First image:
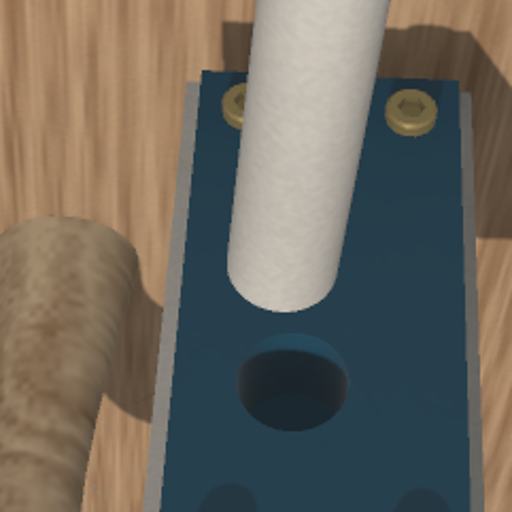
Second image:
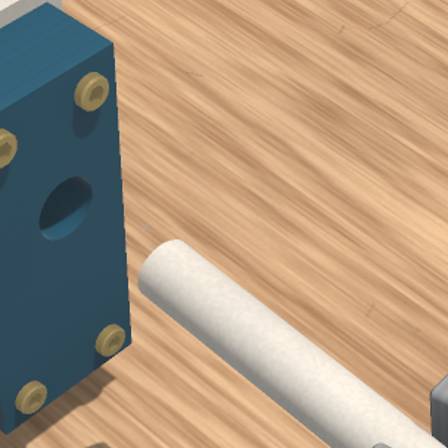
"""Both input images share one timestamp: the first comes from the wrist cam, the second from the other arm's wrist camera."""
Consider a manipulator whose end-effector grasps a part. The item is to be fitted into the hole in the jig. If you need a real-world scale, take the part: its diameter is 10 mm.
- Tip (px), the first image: (282,264)
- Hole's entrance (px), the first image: (293,381)
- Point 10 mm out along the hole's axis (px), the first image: (294,326)
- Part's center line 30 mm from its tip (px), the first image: (316,47)
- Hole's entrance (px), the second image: (66,208)
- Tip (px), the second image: (163,268)
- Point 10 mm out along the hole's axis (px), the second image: (111,239)
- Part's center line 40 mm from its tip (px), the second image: (351,418)
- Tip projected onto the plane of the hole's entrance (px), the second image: (72,206)
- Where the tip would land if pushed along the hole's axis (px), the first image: (280,377)

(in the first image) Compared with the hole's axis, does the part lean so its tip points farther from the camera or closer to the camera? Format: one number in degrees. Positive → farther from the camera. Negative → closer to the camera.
-0.2

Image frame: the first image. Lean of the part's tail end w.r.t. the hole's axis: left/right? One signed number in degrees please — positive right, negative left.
4.3

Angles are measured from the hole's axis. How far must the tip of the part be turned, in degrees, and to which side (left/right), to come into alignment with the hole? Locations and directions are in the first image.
4.3 degrees, right

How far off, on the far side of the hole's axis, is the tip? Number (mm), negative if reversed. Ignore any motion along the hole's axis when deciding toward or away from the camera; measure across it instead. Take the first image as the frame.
0.4

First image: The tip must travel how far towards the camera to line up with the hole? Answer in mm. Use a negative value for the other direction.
0.4

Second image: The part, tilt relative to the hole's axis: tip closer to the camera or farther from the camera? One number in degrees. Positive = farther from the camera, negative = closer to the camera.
2.3

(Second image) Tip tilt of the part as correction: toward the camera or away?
As correction, the tip should be tilted 2.3° toward the camera.

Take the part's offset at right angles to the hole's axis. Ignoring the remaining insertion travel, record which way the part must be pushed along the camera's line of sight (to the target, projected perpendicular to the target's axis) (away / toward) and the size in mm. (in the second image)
Toward, 1.0 mm

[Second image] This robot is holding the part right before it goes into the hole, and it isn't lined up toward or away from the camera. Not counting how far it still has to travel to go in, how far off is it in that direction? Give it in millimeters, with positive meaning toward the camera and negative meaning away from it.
-1.0 mm
